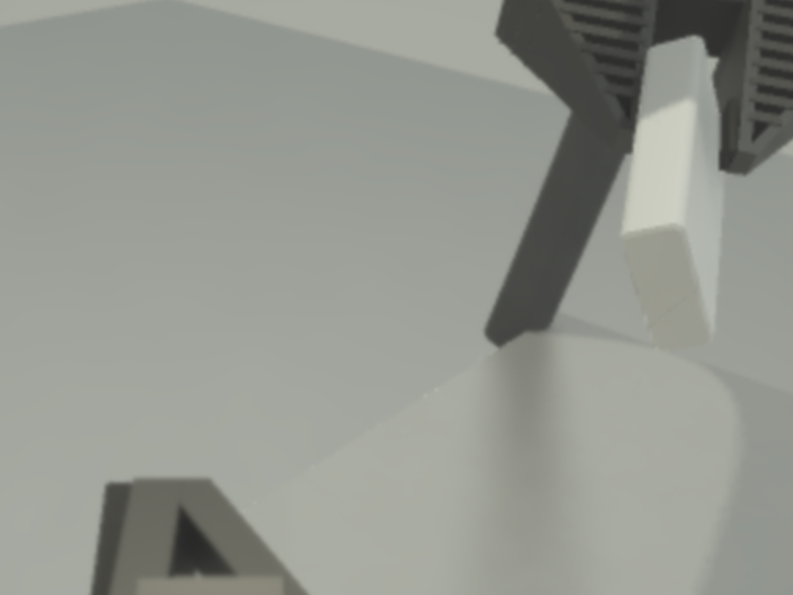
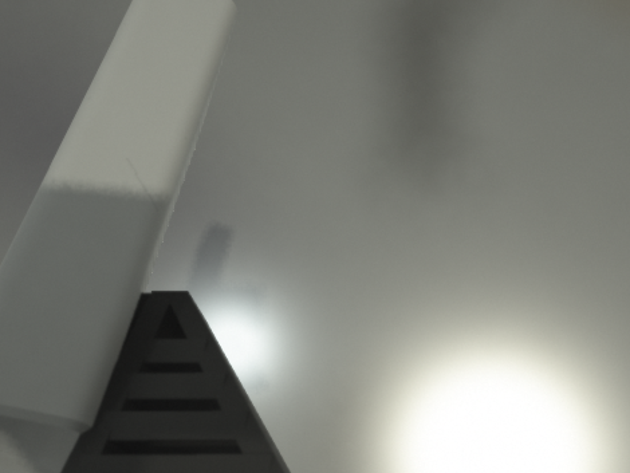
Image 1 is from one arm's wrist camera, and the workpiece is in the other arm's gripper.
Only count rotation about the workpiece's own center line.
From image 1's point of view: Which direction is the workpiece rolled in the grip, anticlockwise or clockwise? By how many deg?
anticlockwise, 31°

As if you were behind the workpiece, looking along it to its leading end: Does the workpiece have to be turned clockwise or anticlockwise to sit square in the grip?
anticlockwise

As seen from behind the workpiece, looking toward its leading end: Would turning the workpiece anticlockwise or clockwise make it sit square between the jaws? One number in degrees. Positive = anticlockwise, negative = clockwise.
31

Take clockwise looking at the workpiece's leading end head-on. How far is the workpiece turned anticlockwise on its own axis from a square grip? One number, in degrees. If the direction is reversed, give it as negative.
31
